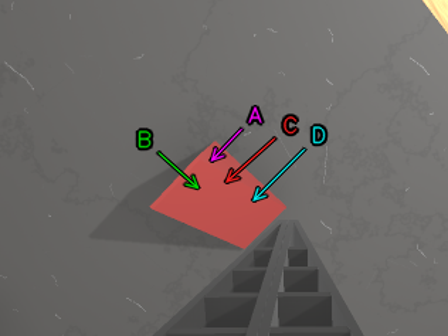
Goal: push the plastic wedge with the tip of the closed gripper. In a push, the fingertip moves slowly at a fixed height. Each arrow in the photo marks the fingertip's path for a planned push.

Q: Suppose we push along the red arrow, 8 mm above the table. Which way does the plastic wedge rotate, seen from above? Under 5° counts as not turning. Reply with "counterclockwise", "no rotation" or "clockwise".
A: no rotation
